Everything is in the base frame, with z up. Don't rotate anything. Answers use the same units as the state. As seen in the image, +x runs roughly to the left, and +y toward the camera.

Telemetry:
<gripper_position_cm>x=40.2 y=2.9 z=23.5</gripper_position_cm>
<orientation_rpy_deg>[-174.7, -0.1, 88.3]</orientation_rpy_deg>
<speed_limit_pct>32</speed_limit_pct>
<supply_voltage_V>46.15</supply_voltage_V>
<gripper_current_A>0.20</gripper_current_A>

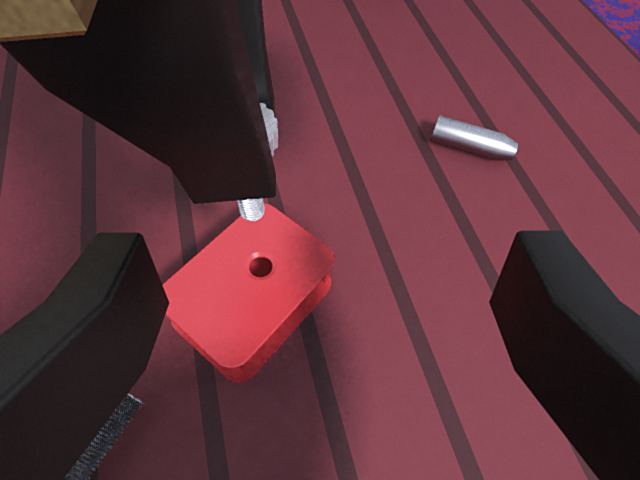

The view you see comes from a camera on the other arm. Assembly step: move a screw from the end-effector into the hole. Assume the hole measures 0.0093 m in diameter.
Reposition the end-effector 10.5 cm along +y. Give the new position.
x=40.2 y=13.4 z=23.5
